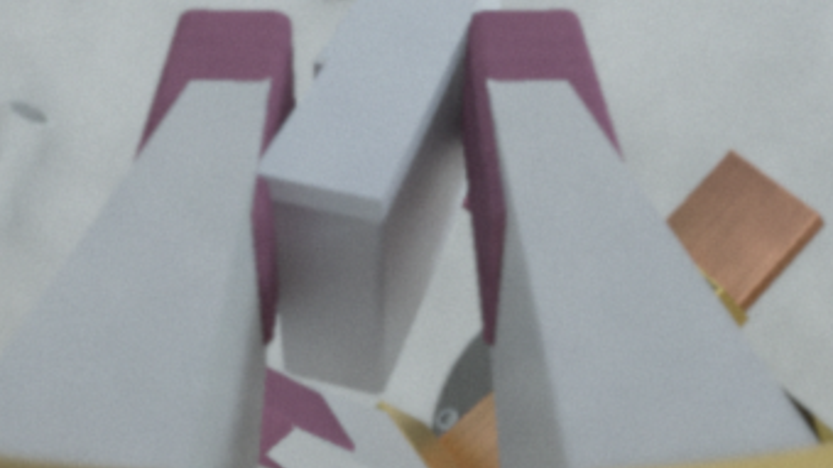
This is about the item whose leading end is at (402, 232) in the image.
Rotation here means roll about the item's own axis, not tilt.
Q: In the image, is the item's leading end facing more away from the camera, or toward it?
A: Away
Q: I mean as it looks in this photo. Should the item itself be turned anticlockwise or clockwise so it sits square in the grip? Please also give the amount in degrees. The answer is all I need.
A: Anticlockwise, 17.8 degrees
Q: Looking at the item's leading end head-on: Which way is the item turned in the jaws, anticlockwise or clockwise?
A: Anticlockwise
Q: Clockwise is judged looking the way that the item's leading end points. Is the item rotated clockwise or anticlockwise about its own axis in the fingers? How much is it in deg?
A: Clockwise, 17.8 degrees
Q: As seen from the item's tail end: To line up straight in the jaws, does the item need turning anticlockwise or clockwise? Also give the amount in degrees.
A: Anticlockwise, 17.8 degrees
